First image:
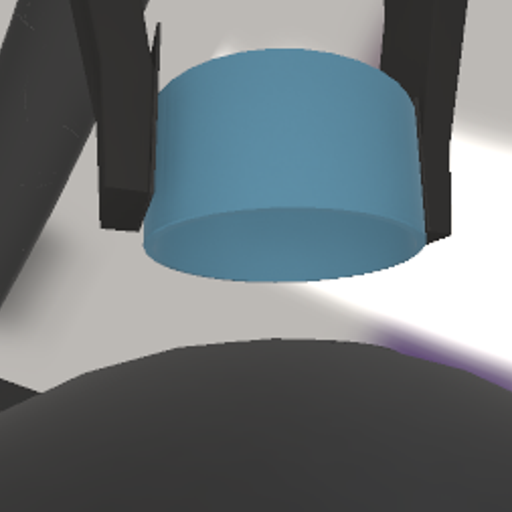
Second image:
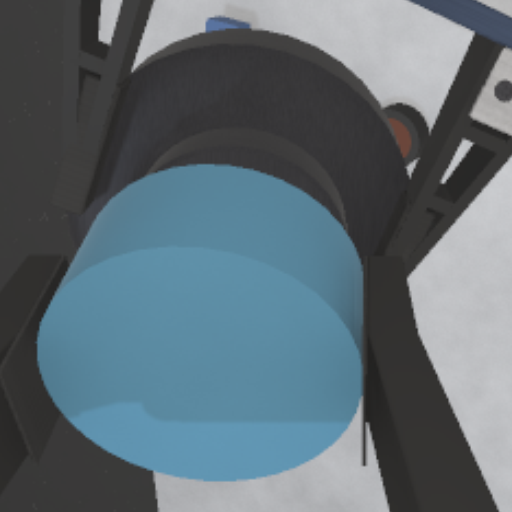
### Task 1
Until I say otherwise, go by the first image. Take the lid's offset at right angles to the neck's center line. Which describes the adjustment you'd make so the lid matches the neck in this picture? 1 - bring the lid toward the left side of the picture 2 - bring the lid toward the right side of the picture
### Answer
1
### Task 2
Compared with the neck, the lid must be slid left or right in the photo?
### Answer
Left
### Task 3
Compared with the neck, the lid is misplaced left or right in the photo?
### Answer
Right
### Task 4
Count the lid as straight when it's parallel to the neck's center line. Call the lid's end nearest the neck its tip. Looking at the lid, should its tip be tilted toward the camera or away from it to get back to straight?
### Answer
away
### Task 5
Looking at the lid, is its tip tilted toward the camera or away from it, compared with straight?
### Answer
toward
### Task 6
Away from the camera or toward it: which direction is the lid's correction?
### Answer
Away from the camera.
